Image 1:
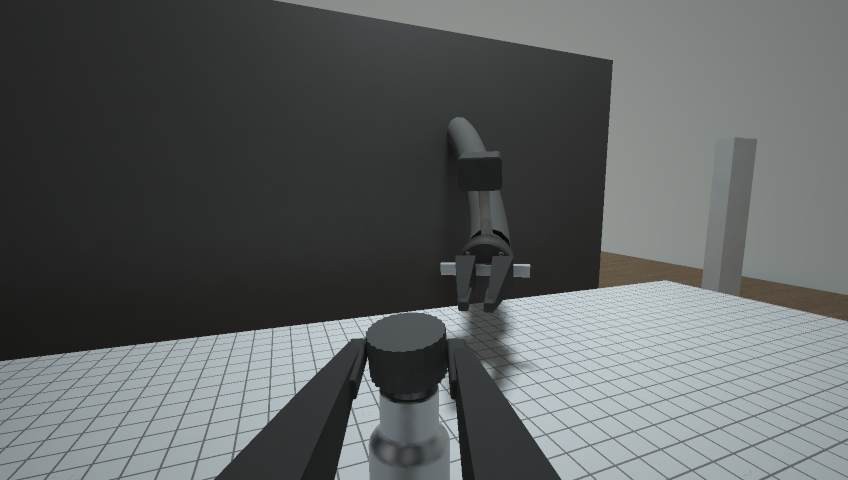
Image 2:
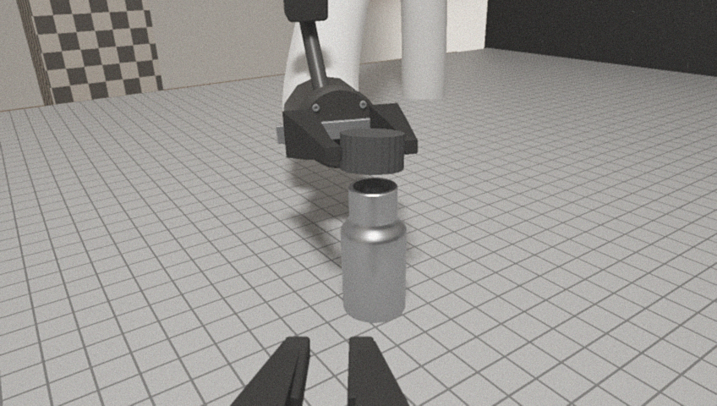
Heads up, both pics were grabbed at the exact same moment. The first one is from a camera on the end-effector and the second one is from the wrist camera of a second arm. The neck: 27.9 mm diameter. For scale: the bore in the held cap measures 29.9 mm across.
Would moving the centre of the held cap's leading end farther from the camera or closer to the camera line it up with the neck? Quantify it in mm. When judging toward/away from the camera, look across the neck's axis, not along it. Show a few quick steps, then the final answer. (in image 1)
Image 1: lower end at (409, 369), neck at (409, 386)
Image 2: lower end at (371, 168), neck at (373, 185)
Let g be the gap along the axis, d the offset away from image 1's camera, and s the offset to the right in image 1
s ≈ 0.0 mm
In image 1 it looks 7.5 mm out along the axis: 0.88 g + 0.48 d = 7.5
In image 2 it looks 9.6 mm out along the axis: 0.93 g - 0.36 d - 0.11 s = 9.6
Solving: g = 9.6 mm, d = -1.9 mm
So: Farther, 1.9 mm

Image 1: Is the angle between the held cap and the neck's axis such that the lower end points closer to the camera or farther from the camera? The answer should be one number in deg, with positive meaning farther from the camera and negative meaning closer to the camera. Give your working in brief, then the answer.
If it were straight, the held cap would be seen about 64° from end-on
It's seen about 56° from end-on
Its back end leans 64 - 56 = 8° closer to the camera, so its lower end points farther from the camera
So: +8

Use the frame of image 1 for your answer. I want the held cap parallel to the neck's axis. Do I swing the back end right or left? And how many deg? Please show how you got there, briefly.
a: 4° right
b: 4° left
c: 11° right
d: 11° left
Lower end at (409, 369)
10 mm back along its center line: (407, 349)
If it were straight, that would be at (409, 348)
The difference has a component of 1.6 px left
At about 2.21 px/mm, that's 1.6 / 2.21 = 0.7 mm
Its back end leans asin(0.7 / 10) = 4° that way, so its lower end points right
So: a

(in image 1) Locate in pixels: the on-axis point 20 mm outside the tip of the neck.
(409, 345)

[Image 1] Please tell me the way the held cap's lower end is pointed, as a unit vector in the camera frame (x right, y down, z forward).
[0.06, 0.96, 0.26]

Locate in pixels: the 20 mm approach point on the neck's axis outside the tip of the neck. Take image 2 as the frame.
(372, 151)

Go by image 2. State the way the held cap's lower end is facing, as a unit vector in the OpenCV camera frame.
[-0.01, 0.96, 0.27]

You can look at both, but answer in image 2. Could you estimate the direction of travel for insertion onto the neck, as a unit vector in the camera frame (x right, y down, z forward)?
[0.02, 0.92, 0.40]

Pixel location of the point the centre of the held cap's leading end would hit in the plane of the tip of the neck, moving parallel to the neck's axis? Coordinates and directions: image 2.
(371, 184)

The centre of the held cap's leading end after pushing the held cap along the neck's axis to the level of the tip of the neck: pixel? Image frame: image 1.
(409, 388)
